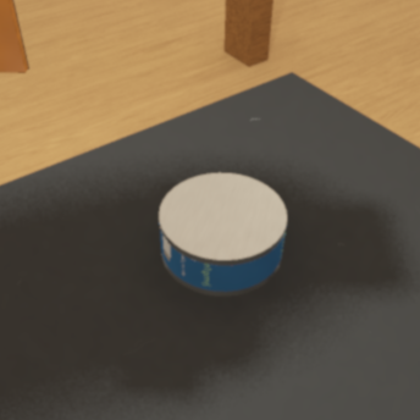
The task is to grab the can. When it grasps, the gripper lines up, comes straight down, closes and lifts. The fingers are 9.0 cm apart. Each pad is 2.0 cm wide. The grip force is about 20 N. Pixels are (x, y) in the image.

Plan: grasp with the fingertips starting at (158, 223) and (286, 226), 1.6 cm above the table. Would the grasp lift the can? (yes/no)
yes
